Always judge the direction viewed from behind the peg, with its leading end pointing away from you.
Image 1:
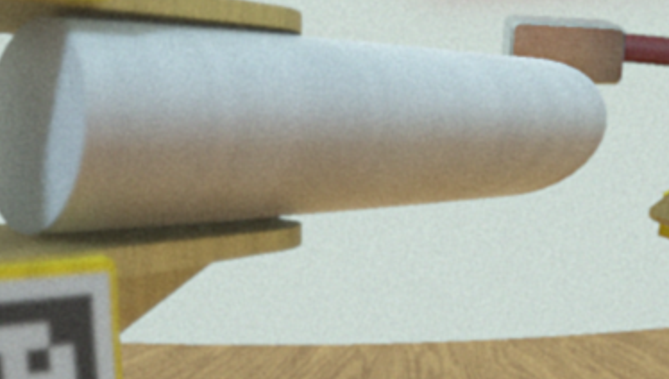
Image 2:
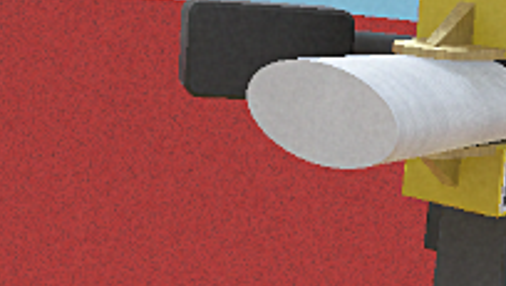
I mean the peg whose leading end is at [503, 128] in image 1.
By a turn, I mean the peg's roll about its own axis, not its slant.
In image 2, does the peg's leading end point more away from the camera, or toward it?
toward

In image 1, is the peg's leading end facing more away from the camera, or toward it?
away

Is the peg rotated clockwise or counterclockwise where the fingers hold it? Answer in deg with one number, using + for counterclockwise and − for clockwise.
6.7

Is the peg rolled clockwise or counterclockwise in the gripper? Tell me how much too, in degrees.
6.7° counterclockwise
